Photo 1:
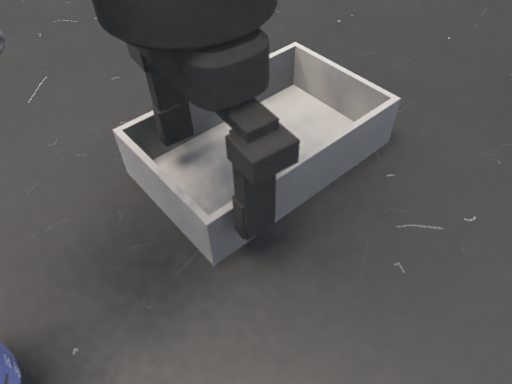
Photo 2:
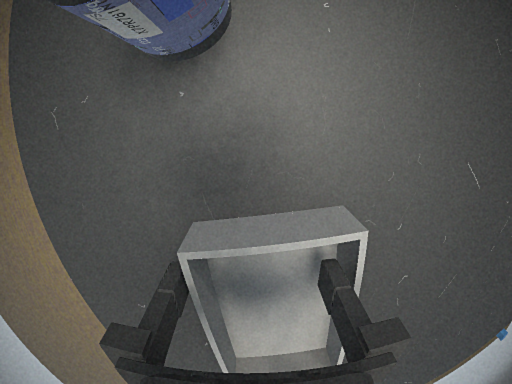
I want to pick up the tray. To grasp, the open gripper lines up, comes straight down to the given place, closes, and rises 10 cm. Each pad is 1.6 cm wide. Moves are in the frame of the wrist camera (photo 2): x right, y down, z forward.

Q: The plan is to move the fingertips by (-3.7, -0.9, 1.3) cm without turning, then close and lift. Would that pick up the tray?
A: Yes.
